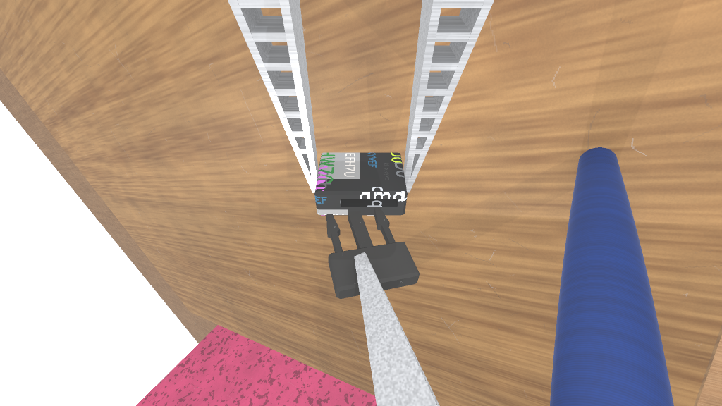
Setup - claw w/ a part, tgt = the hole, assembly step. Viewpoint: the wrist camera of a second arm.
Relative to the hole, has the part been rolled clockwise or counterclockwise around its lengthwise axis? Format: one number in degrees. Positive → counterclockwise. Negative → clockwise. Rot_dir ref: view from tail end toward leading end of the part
-3
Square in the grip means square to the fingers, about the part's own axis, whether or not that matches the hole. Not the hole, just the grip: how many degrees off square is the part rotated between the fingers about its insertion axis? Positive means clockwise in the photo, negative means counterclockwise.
21°
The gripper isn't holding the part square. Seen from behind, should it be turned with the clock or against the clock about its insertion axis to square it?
It should be turned against the clock.
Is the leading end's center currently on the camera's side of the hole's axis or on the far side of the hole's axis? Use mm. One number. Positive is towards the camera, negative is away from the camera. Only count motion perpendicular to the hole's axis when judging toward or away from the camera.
+3.7
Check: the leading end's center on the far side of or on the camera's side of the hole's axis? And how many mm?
Camera's side, 3.7 mm
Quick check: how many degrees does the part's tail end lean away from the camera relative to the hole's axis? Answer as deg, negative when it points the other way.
-1
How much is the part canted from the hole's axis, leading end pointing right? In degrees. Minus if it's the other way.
-15
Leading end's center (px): [353, 213]
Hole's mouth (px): [369, 203]
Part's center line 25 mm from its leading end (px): [368, 255]
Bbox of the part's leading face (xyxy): [326, 207, 380, 221]
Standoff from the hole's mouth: 11.3 mm
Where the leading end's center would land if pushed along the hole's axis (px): [354, 197]
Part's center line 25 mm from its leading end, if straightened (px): [352, 258]
